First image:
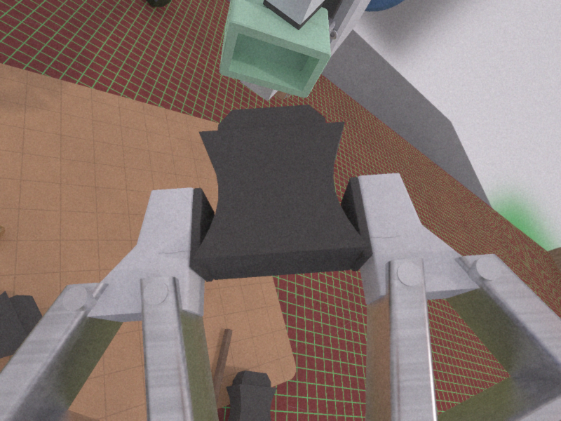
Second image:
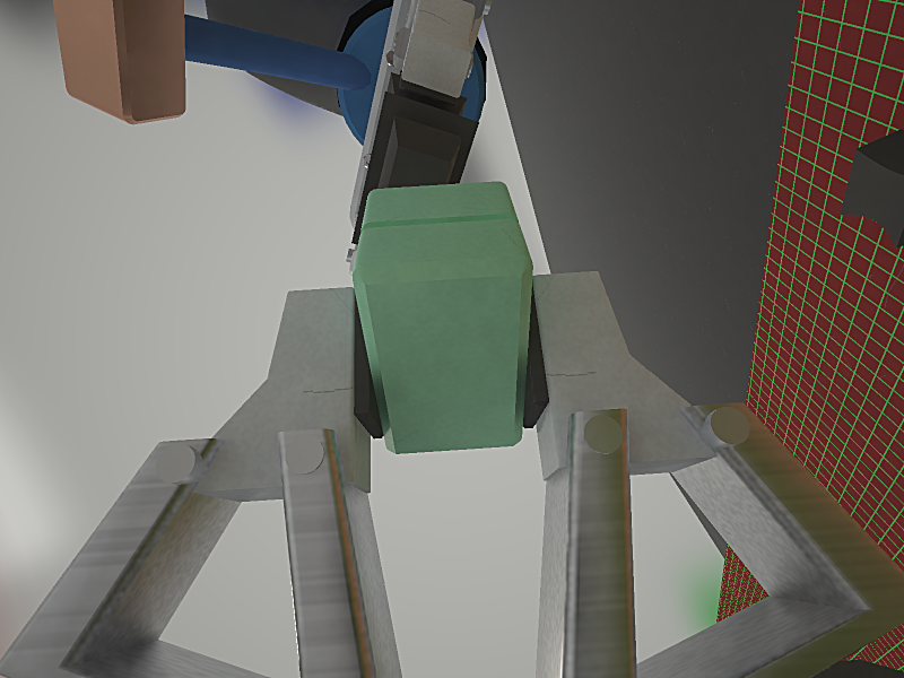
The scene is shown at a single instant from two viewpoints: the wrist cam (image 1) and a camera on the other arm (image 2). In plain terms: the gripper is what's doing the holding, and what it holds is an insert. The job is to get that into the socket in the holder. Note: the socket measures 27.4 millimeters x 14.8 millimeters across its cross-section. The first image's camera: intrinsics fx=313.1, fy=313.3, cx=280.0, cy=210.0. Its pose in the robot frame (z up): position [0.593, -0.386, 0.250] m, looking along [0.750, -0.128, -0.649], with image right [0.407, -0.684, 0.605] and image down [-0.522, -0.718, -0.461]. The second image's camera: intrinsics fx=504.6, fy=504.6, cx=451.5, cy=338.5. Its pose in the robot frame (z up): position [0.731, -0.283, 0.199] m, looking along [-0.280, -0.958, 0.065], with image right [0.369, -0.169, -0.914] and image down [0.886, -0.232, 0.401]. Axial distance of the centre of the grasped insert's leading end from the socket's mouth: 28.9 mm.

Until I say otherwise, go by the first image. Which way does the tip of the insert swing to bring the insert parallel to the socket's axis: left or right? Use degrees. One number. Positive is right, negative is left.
4.8

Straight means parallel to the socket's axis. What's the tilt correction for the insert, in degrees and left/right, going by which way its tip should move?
4.8° right

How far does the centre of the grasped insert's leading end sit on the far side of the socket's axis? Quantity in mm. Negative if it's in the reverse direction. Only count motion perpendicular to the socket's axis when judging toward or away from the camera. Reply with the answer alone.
-5.9

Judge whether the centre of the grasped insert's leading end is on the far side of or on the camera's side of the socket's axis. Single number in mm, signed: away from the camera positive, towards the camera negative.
-5.9

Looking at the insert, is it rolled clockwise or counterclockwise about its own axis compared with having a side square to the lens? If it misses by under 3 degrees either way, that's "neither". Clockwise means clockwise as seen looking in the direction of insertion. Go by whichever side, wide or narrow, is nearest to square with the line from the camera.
neither

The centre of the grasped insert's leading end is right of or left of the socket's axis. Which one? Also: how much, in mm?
0.0 mm

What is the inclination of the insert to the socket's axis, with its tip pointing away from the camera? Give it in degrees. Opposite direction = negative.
-0.5

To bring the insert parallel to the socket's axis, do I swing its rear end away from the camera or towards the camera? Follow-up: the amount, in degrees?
towards, 0.5 degrees

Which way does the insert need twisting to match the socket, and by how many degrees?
Clockwise, 20.5°

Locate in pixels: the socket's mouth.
x=273, y=65

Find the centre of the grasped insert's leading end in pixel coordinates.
x=271, y=120

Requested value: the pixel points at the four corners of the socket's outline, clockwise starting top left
x=238, y=32, x=319, y=59, x=302, y=91, x=228, y=70

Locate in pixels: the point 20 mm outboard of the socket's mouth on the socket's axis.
x=271, y=111

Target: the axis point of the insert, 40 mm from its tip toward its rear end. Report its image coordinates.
x=281, y=259

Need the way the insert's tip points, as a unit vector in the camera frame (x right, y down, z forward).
[-0.07, -0.91, 0.40]

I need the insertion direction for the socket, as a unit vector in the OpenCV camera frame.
[0.01, -0.91, 0.42]

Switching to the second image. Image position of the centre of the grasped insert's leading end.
x=411, y=201

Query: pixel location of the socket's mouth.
x=443, y=280

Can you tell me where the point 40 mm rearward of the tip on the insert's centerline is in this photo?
x=412, y=152

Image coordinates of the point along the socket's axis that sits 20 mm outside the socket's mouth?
x=439, y=226

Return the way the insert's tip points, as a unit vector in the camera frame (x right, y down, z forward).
[0.06, 0.56, -0.82]

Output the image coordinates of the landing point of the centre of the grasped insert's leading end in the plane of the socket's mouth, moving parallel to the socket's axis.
x=408, y=273

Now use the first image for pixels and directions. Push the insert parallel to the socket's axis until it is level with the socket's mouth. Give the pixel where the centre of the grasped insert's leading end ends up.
x=273, y=49

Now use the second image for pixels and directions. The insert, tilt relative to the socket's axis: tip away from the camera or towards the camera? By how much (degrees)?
towards, 4.8 degrees
